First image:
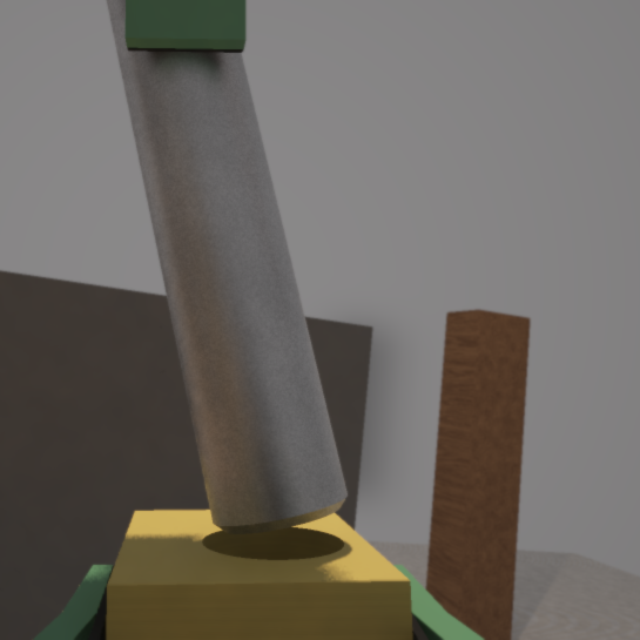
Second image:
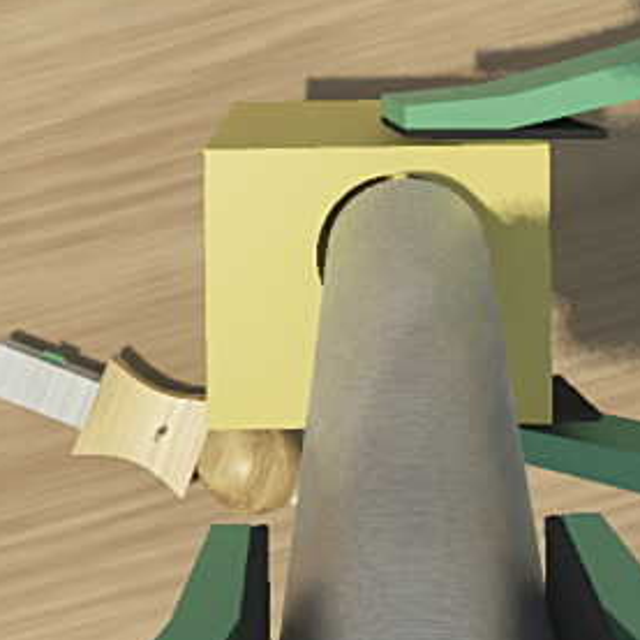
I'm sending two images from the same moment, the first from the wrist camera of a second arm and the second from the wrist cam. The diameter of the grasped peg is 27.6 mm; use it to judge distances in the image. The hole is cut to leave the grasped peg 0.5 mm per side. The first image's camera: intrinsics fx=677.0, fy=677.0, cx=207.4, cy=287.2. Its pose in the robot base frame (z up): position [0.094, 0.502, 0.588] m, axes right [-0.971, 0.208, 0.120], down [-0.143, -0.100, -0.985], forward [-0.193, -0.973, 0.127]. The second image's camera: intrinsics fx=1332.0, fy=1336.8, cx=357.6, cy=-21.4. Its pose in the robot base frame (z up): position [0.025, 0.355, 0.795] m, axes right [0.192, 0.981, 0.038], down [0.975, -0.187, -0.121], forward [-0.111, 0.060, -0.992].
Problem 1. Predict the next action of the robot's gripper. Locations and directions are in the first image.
Tilt the grasped peg's tail end 12 deg right, pivoting on its tip. Move the grasped peg 0.0020 m left and 0.0013 m to the far side. Then push it straight in.
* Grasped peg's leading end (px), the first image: (282, 517)
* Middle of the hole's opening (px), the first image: (272, 541)
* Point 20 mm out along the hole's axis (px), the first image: (270, 440)
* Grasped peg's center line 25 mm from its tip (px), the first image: (254, 394)
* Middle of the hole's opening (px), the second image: (397, 255)
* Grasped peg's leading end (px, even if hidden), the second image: (407, 250)
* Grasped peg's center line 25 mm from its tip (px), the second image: (408, 315)
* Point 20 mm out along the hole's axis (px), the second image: (404, 281)
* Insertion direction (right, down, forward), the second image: [-0.03, 0.00, 1.00]
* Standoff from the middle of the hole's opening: 0.0048 m
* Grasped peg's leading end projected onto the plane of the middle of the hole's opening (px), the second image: (405, 244)
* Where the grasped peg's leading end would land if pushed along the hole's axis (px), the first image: (282, 542)

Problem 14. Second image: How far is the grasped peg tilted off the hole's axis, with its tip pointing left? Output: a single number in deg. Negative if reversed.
-3

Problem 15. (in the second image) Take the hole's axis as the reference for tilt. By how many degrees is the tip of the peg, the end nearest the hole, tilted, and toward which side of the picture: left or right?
3° to the right
